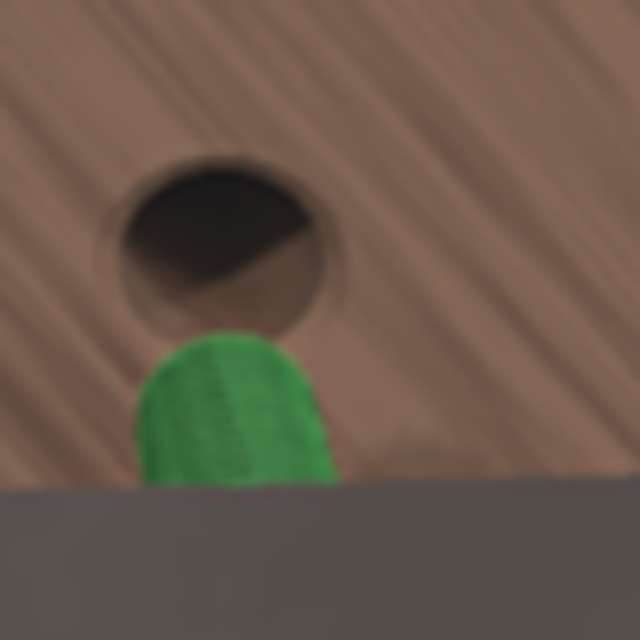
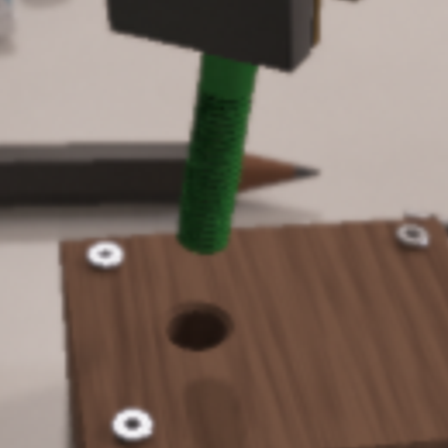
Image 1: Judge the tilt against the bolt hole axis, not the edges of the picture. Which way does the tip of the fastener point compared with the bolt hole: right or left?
Left
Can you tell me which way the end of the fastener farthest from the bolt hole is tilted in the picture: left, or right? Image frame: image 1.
Right
